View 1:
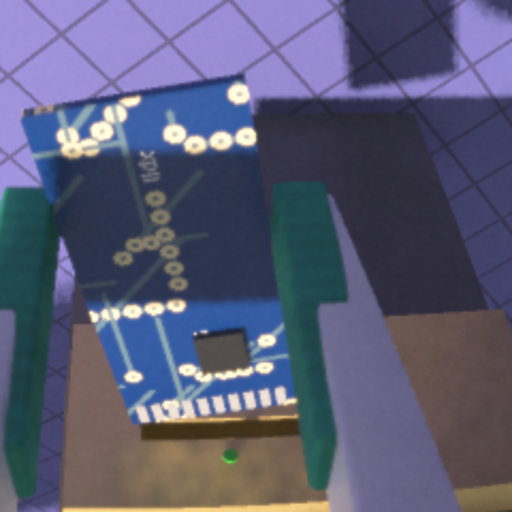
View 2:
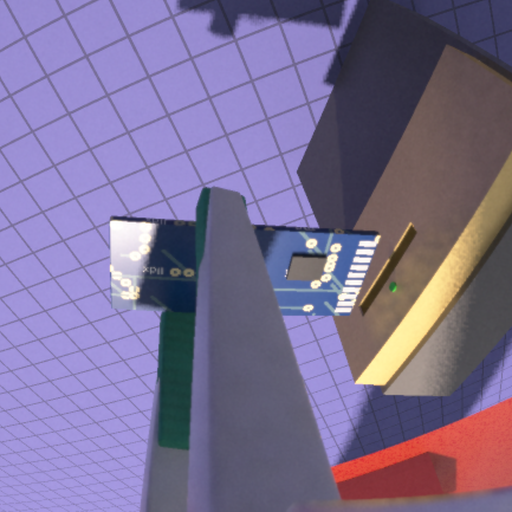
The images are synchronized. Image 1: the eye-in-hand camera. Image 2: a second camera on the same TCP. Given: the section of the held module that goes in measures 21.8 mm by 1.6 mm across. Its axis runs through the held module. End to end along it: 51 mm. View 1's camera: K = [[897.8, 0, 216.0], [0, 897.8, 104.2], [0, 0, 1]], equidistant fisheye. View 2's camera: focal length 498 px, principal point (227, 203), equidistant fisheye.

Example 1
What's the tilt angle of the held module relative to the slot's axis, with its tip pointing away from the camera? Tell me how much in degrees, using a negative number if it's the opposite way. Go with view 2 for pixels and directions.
-7

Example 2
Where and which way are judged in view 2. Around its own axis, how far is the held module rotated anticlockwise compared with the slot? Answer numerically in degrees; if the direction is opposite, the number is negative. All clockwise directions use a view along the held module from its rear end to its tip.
0

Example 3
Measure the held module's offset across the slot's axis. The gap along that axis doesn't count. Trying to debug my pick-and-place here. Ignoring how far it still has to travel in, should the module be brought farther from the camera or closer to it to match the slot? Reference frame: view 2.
Closer

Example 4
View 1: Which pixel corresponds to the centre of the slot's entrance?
(228, 428)

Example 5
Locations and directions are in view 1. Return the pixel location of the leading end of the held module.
(214, 410)

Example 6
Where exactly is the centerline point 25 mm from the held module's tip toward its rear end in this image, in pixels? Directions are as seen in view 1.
(179, 281)

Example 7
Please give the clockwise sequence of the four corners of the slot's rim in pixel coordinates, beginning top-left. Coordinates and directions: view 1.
(142, 421), (311, 416), (314, 433), (142, 439)

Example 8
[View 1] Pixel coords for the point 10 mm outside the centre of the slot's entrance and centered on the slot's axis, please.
(231, 384)

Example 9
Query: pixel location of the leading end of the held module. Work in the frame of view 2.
(364, 275)

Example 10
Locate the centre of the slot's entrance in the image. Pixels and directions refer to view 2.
(386, 272)

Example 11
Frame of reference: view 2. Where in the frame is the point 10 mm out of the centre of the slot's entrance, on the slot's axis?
(345, 264)

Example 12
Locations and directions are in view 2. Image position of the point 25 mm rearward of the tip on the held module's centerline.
(244, 272)

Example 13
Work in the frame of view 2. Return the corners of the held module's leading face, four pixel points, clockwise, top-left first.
(378, 231), (381, 236), (350, 315), (348, 310)

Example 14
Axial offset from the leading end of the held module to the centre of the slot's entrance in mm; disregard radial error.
4.5 mm

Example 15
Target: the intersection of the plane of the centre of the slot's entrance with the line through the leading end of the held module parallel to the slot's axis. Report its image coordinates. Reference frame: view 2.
(382, 279)

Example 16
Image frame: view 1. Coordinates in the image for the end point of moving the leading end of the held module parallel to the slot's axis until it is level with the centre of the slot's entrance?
(213, 429)

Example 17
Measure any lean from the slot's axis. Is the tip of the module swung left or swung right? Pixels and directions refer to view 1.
It's swung right.

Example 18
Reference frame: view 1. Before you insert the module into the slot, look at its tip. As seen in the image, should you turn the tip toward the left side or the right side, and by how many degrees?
The left side, 11 degrees
